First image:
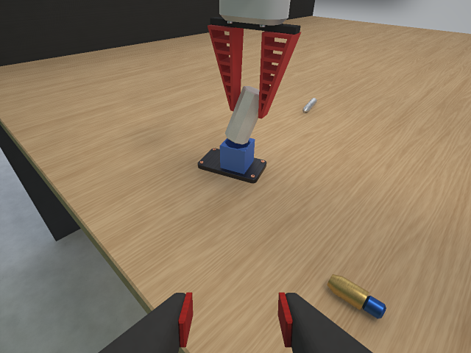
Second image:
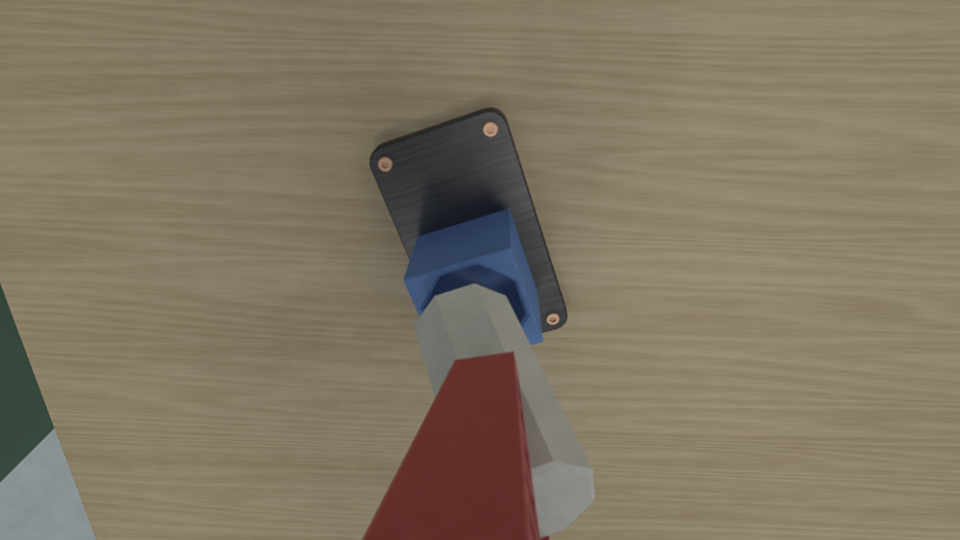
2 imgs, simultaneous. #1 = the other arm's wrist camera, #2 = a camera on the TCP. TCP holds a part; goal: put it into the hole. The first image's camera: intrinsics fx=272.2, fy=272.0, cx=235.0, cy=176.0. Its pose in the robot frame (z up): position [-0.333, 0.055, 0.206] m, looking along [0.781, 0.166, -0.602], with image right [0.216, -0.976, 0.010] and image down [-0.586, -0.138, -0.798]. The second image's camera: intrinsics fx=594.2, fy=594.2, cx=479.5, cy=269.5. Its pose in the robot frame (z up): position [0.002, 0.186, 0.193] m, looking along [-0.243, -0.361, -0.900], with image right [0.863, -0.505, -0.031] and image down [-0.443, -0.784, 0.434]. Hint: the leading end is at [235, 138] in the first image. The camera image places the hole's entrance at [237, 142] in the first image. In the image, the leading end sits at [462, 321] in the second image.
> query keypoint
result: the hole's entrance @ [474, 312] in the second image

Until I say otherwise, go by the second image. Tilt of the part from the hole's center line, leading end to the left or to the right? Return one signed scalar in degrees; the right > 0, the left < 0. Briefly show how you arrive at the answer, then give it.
Leading end at [462, 321]
10 mm back along its center line: [471, 345]
If it were straight, that would be at [460, 340]
The difference has a component of 11.7 px to the right
At about 3.66 px/mm, that's 11.7 / 3.66 = 3.2 mm
Its back end leans asin(3.2 / 10) = 19° that way, so its leading end points to the left
So: -19
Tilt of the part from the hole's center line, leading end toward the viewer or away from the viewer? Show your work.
Leading end at [462, 321]
10 mm back along its center line: [471, 345]
If it were straight, that would be at [460, 340]
The difference has a component of 5.2 px away from the viewer
At about 3.09 px/mm, that's 5.2 / 3.09 = 1.7 mm
Its back end leans asin(1.7 / 10) = 10° that way, so its leading end points toward the viewer
So: Toward
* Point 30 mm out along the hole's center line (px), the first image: [238, 119]
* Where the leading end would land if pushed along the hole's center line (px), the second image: [463, 311]
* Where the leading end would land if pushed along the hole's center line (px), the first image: [235, 142]
